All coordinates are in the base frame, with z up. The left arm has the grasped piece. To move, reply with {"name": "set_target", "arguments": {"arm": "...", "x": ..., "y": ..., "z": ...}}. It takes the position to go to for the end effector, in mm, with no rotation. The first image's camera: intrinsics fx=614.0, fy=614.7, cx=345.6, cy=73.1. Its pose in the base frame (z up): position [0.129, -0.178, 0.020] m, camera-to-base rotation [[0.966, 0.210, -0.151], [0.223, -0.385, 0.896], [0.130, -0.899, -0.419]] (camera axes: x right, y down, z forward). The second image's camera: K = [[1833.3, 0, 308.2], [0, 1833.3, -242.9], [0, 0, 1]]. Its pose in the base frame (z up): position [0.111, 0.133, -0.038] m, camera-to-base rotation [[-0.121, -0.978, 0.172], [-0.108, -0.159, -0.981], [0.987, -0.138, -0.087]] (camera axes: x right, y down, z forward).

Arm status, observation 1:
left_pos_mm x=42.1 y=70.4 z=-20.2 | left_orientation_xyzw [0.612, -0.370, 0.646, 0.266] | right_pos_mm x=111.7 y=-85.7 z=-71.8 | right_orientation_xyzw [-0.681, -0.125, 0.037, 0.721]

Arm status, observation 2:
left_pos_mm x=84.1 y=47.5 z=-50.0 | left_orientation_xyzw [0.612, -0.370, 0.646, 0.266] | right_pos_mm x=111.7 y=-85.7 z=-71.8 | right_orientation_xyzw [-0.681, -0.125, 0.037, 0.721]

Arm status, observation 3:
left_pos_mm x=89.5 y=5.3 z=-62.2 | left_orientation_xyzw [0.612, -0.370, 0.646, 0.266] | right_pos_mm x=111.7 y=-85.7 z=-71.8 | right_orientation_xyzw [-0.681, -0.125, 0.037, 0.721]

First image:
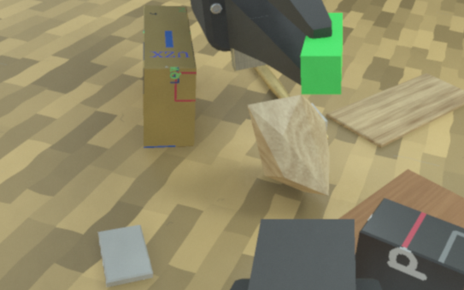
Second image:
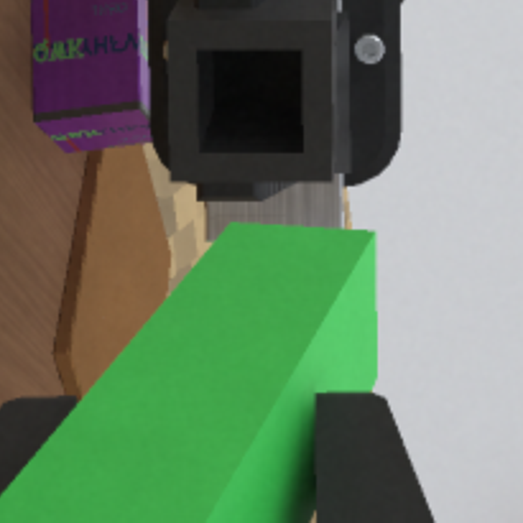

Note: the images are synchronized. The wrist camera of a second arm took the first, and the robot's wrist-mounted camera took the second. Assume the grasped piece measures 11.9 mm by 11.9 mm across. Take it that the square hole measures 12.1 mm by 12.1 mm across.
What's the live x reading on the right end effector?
111.7 mm
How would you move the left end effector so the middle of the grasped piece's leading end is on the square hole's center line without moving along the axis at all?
{"name": "set_target", "arguments": {"arm": "left", "x": 90.2, "y": 5.8, "z": -70.8}}
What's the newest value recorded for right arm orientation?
[-0.681, -0.125, 0.037, 0.721]
